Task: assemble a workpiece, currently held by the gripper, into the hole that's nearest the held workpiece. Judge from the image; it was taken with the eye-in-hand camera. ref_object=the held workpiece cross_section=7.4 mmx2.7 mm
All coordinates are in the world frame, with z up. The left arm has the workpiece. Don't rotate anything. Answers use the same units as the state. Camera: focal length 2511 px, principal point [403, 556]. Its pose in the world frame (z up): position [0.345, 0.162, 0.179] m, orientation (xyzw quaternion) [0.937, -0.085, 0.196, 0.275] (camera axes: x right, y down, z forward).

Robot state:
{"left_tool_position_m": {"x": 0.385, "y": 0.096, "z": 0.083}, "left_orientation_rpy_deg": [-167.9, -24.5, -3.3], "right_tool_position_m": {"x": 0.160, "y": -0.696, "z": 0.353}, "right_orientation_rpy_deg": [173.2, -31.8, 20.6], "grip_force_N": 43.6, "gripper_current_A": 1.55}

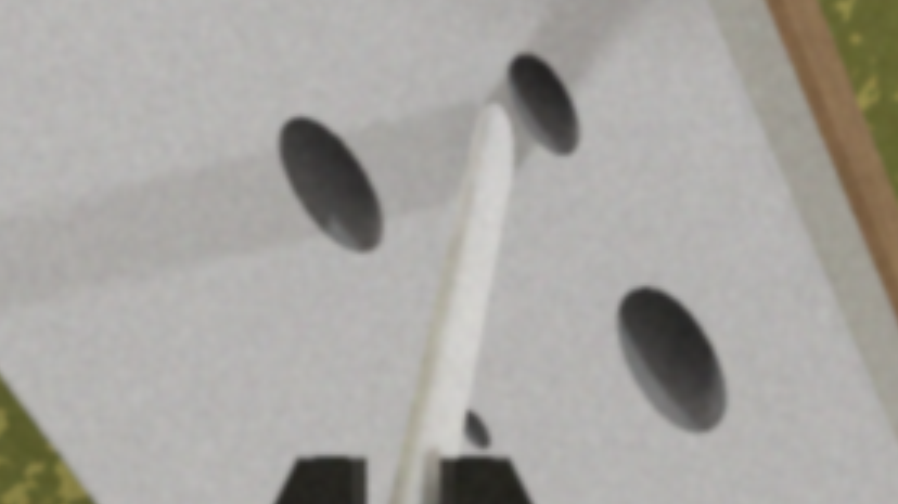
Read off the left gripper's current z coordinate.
0.083
